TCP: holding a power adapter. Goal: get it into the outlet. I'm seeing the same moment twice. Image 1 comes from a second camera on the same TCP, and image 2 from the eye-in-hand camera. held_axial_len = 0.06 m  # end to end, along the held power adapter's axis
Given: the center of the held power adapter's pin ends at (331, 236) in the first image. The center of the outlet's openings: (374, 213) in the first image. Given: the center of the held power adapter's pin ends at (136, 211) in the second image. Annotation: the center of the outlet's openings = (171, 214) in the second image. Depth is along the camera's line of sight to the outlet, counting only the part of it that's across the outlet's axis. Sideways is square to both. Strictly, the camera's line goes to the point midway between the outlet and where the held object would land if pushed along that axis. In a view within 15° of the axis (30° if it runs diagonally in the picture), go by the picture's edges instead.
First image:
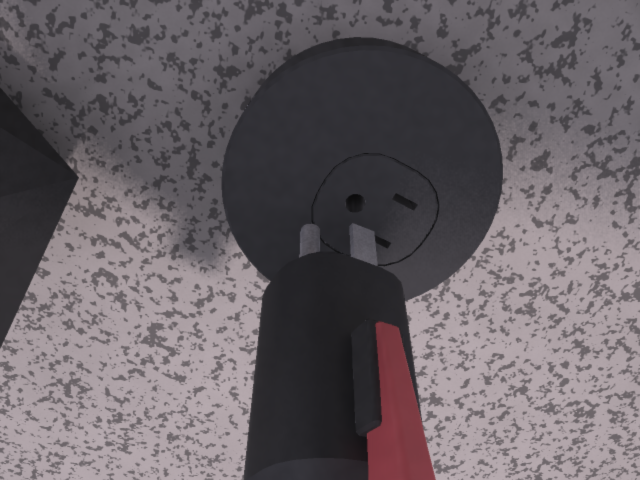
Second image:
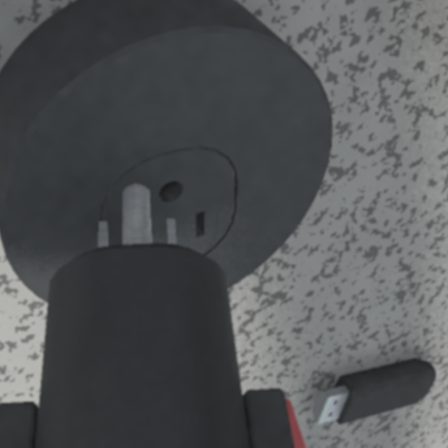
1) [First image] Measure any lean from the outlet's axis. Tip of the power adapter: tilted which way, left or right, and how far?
4° to the right

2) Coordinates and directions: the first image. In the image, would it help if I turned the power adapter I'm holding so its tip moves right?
No

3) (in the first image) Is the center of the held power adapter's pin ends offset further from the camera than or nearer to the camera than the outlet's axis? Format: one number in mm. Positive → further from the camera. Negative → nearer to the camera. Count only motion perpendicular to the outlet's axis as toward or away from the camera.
2

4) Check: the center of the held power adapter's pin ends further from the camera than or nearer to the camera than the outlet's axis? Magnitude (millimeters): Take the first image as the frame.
2 mm further

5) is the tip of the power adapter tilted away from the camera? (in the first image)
no

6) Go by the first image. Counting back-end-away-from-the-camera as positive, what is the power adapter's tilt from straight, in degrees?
20 degrees
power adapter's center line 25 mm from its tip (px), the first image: (332, 321)
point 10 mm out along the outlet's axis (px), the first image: (379, 230)
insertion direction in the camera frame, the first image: [0.01, -0.47, 0.88]
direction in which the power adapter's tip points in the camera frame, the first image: [0.01, -0.75, 0.66]
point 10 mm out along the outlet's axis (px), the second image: (191, 247)
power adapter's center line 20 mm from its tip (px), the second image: (139, 308)
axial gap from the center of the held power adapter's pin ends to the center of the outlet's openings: 5 mm
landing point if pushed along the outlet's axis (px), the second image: (127, 194)
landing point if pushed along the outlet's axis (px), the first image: (330, 227)
